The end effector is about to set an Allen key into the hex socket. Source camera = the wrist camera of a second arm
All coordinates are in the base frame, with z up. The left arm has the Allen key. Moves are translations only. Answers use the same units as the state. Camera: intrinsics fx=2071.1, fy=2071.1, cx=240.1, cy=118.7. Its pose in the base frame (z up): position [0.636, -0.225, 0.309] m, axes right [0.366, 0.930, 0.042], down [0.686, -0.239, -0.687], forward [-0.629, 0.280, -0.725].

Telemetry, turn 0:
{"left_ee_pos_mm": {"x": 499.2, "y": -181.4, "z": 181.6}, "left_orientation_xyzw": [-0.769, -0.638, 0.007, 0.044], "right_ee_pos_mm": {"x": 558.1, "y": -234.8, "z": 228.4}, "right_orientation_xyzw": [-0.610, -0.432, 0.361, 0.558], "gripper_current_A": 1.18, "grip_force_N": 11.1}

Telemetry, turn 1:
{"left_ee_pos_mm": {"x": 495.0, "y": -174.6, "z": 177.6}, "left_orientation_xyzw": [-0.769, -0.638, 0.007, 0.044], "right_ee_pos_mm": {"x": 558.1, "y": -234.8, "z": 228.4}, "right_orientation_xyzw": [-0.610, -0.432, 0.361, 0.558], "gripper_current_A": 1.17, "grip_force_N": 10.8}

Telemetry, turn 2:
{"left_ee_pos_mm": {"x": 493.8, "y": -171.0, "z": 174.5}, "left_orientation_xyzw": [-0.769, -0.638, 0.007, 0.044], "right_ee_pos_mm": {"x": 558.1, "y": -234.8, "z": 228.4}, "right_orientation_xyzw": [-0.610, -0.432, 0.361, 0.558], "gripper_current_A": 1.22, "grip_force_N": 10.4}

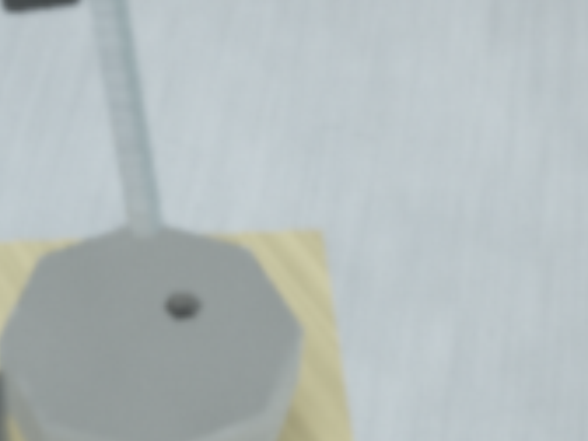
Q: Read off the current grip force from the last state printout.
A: 10.4 N
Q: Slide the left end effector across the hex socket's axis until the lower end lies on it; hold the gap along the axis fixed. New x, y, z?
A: {"x": 490.2, "y": -164.8, "z": 174.5}
